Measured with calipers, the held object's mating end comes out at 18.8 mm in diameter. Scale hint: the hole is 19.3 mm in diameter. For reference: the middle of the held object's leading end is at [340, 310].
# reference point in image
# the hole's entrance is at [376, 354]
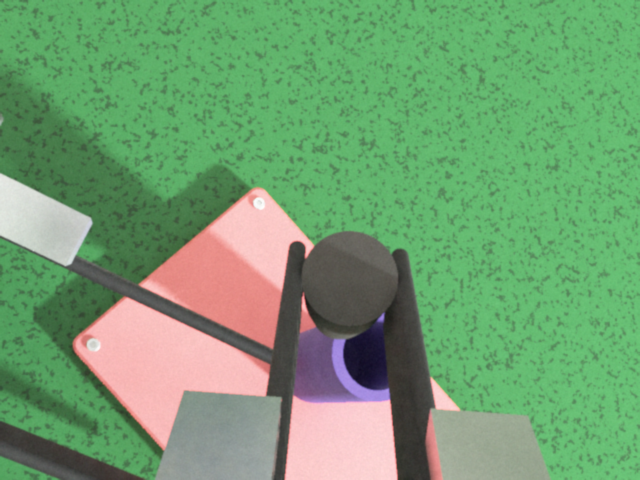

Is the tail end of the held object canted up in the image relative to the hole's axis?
yes

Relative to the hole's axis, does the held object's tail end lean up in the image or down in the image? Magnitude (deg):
up, 5.9 degrees

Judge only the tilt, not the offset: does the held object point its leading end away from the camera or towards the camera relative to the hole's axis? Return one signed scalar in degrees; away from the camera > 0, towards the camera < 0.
13.3

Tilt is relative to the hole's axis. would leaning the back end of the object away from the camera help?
yes

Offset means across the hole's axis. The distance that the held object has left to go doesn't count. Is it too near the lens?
Yes

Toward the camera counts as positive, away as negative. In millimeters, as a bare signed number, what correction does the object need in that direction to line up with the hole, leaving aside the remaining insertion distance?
-9.3

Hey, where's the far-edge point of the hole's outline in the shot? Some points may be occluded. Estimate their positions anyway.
[408, 345]

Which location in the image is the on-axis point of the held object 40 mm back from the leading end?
[348, 281]

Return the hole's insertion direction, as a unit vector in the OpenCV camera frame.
[-0.27, 0.20, 0.94]

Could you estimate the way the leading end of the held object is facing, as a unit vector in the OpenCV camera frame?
[-0.02, 0.24, 0.97]

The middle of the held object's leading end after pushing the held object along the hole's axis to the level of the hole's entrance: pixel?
[331, 314]

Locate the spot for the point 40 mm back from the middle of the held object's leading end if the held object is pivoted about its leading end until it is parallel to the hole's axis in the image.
[395, 288]

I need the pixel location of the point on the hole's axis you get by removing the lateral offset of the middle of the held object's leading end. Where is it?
[387, 352]

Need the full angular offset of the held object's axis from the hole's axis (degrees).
14.6 degrees
